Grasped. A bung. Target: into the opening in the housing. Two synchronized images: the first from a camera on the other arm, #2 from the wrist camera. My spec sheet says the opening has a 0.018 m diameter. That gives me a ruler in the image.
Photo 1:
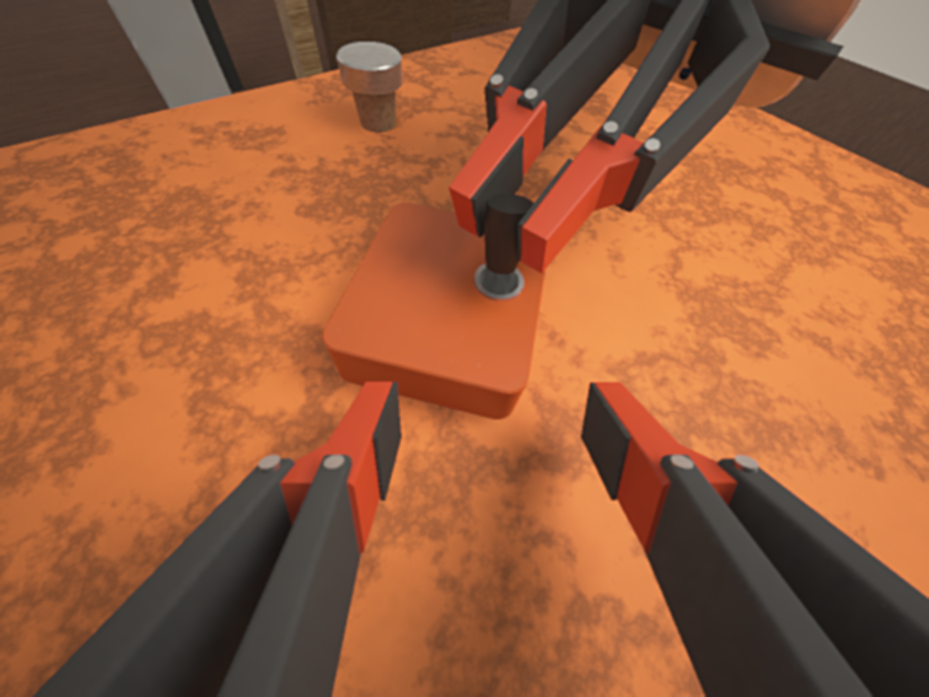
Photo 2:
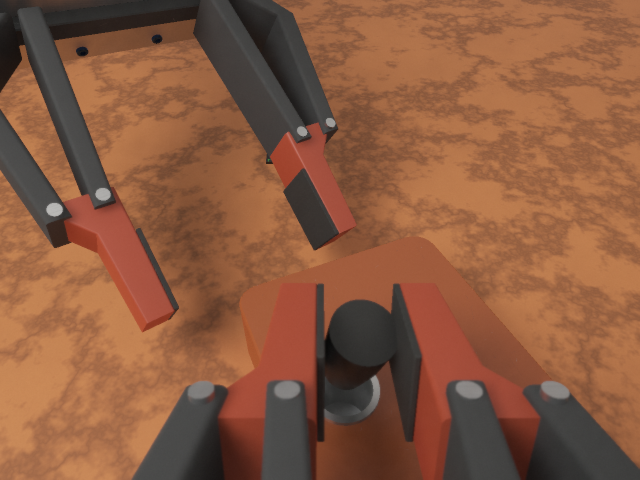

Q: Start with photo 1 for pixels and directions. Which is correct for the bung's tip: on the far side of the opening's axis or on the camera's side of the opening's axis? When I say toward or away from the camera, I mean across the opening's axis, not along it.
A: Camera's side
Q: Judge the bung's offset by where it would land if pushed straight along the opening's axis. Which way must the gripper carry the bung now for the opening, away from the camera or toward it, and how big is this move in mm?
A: Away from the camera, 1.3 mm.
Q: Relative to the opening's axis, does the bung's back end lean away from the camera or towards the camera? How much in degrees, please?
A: 13.6 degrees away
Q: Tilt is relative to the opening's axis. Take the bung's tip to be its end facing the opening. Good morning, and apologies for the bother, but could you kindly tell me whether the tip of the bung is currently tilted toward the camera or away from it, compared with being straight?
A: Toward
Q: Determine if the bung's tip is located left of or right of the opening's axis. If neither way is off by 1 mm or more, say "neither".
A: neither
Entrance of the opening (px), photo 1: [499, 279]
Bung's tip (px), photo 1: [500, 266]
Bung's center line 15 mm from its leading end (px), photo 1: [506, 232]
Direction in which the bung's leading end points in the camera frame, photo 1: [-0.07, 0.71, 0.70]
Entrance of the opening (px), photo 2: [344, 388]
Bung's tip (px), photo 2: [344, 367]
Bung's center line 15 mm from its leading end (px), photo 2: [355, 348]
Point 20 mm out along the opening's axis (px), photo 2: [346, 352]
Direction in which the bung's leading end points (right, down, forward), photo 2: [-0.15, 0.57, 0.81]
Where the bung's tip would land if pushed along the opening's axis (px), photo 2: [343, 383]
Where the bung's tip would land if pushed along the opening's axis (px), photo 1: [497, 281]
